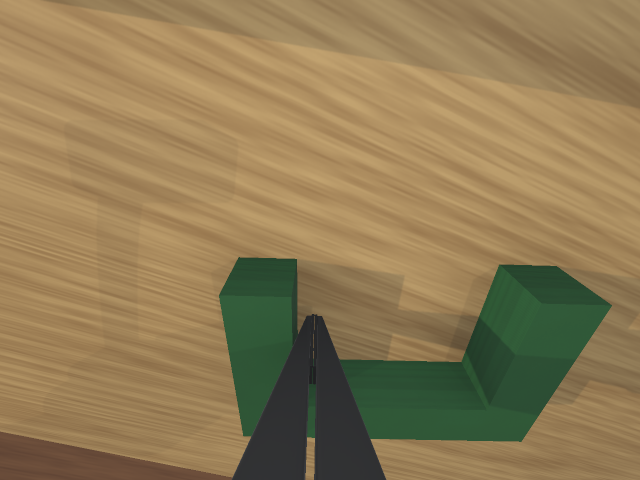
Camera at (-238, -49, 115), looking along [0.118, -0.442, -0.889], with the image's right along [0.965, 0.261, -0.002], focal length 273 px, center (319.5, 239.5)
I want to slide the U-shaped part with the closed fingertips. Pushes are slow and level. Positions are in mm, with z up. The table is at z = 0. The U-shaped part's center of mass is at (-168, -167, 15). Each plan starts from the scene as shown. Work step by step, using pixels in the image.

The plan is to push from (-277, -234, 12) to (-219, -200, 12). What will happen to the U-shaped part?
Center of mass: (387, 371)
Path: (180, 406) to (284, 388)
Looking along the push, its line passes 3 mm right of the center of mass.
That leaves almost no lever to turn it.
Answer: It slides along with almost no turn.

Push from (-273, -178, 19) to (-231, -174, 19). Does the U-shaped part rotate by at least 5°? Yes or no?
Center of mass: (387, 371)
Path: (188, 356) to (270, 365)
Looking along the push, its line passes 1 mm right of the center of mass.
That leaves almost no lever to turn it.
Answer: No

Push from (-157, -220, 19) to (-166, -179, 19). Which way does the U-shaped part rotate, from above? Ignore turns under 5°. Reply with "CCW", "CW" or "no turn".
Center of mass: (387, 371)
Path: (374, 435) to (383, 392)
Looking along the push, its line passes 1 mm left of the center of mass.
That leaves almost no lever to turn it.
Answer: no turn
